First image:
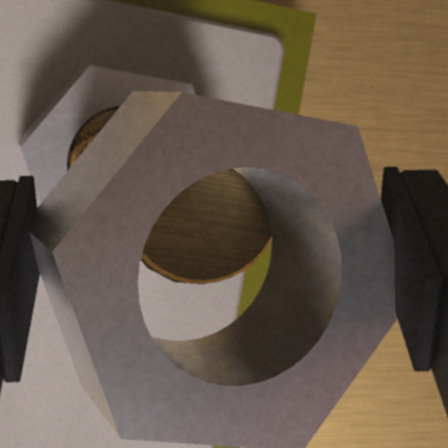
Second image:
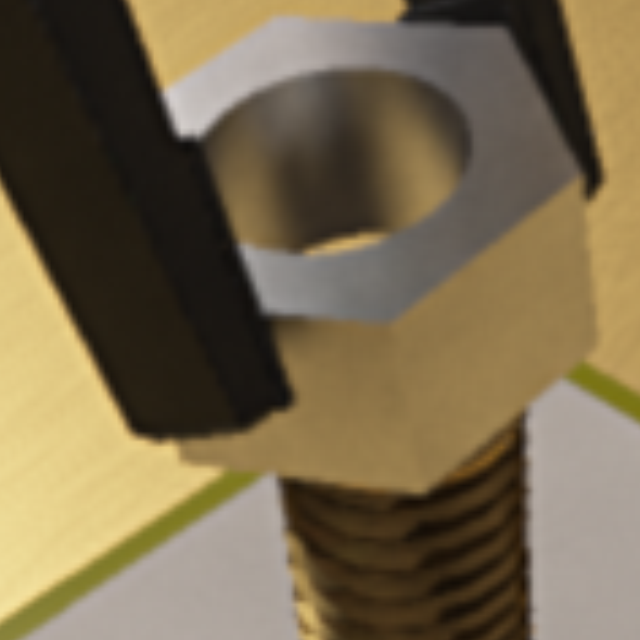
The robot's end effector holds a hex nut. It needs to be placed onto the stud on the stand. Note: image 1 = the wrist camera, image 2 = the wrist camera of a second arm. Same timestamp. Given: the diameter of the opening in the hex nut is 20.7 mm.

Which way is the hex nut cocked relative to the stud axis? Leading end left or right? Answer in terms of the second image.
right
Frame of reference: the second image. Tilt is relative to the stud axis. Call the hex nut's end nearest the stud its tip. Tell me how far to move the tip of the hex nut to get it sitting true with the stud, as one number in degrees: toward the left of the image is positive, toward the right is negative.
5°
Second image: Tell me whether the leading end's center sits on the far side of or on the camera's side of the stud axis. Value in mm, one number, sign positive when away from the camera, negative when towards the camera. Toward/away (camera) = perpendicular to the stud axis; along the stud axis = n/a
5.2
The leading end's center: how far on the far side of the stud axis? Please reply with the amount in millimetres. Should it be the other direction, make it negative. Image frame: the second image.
5.2
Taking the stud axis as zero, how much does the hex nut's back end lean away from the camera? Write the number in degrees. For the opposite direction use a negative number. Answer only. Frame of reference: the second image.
-5
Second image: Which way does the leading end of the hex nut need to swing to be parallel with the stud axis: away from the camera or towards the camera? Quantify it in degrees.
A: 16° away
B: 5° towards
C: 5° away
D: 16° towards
B
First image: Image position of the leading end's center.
(186, 248)
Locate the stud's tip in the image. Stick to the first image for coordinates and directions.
(204, 201)
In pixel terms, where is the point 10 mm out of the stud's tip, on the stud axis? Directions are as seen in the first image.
(226, 211)
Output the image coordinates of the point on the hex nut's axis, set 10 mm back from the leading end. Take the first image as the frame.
(217, 263)
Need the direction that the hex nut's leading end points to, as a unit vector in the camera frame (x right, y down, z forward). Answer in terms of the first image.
[-0.32, -0.03, 0.95]
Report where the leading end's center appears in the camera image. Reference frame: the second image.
(363, 325)
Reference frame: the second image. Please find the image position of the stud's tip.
(396, 392)
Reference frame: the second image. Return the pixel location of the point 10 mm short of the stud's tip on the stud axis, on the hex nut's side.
(388, 288)
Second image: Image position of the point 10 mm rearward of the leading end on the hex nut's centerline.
(343, 228)
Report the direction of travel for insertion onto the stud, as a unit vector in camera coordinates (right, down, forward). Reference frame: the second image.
[0.07, 0.79, 0.61]
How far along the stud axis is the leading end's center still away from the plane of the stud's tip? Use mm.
2.6 mm
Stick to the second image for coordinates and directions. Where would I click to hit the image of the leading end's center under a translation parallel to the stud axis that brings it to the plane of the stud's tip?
(366, 351)
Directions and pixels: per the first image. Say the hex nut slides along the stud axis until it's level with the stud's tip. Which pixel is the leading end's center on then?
(181, 244)
